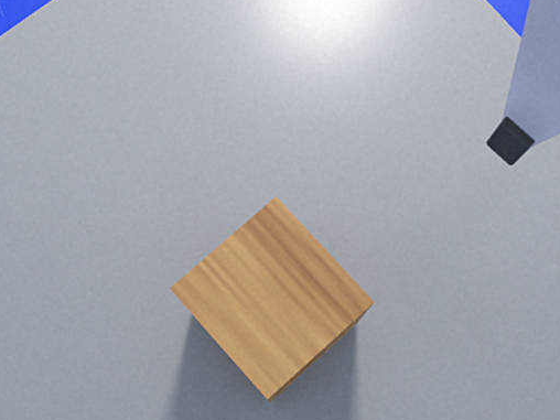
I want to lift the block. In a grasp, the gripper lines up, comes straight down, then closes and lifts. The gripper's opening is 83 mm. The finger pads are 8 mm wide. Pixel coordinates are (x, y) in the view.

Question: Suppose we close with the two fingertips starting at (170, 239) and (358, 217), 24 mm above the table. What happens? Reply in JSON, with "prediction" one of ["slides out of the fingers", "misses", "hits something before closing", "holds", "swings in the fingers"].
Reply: {"prediction": "slides out of the fingers"}
